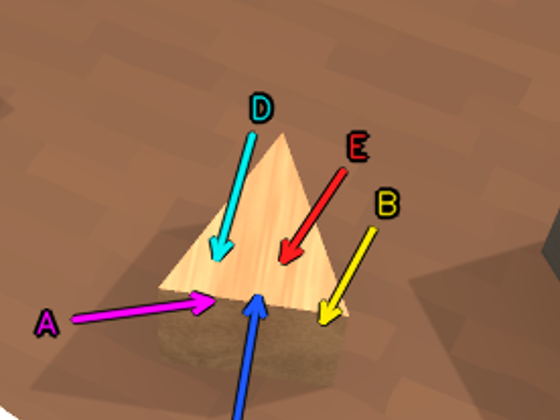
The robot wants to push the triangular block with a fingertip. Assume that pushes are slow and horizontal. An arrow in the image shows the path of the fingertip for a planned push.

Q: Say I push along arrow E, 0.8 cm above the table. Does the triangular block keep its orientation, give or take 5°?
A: No.
